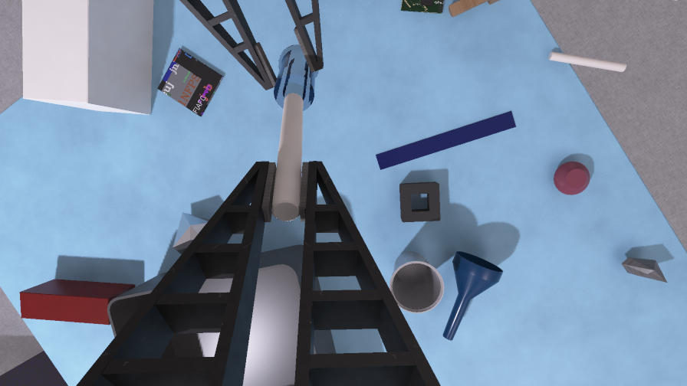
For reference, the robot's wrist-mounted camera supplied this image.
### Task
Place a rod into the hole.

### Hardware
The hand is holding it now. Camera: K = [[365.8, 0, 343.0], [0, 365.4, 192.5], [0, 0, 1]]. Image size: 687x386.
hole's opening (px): (294, 94)
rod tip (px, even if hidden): (293, 101)
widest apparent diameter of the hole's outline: 23 px
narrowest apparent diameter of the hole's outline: 21 px
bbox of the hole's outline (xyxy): [282, 83, 305, 104]
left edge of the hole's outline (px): (282, 91)
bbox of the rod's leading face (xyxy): [285, 93, 301, 108]
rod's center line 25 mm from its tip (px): (291, 132)
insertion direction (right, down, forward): [-0.04, -0.62, 0.78]
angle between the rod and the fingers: 6°
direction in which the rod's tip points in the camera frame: [-0.08, -0.63, 0.77]
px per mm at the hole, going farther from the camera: 2.2
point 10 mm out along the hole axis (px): (292, 104)
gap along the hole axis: 10.7 mm
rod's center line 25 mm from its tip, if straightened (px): (288, 132)
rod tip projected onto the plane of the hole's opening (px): (295, 90)
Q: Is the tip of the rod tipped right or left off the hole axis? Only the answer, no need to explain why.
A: left
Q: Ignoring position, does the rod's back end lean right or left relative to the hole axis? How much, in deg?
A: 2° right
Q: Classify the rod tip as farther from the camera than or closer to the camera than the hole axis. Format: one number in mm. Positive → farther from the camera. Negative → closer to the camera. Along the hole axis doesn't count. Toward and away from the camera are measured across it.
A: -1.6
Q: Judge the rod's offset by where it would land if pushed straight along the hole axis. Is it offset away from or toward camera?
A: Toward
